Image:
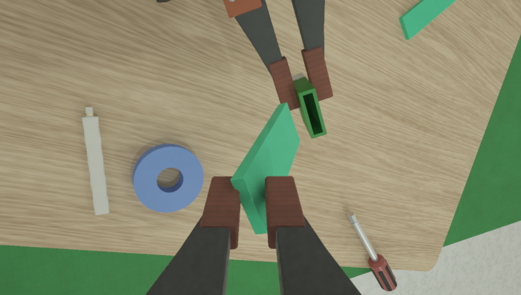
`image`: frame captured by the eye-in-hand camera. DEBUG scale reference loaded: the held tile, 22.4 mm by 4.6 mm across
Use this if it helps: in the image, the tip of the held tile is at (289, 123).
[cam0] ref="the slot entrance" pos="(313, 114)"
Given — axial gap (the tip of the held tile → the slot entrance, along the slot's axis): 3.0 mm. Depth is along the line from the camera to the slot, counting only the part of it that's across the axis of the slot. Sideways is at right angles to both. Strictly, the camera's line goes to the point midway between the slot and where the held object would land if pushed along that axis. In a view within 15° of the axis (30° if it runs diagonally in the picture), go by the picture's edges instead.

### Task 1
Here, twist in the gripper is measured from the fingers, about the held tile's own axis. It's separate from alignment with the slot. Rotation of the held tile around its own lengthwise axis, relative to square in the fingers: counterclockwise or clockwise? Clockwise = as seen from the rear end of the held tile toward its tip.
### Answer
counterclockwise
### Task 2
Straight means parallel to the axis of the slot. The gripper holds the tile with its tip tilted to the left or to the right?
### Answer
The tip is tilted to the right.
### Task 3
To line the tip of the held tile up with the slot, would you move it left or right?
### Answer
right
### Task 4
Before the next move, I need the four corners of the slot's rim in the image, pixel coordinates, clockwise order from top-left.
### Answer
(302, 95), (312, 92), (323, 132), (313, 135)
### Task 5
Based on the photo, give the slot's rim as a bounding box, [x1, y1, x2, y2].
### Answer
[302, 92, 323, 135]
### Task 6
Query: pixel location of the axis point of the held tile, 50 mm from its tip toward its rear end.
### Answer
(266, 172)
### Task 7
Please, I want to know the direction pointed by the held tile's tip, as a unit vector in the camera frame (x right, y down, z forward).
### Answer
[0.26, -0.45, 0.86]
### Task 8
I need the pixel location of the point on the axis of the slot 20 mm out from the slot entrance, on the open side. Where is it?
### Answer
(321, 127)
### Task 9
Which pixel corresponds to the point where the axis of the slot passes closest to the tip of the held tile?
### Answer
(314, 116)
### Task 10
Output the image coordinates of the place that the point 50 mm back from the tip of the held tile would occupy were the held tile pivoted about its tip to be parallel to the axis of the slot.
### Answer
(305, 167)
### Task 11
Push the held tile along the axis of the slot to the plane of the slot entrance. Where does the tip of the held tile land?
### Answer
(289, 121)
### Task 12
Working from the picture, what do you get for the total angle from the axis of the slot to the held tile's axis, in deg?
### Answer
17°
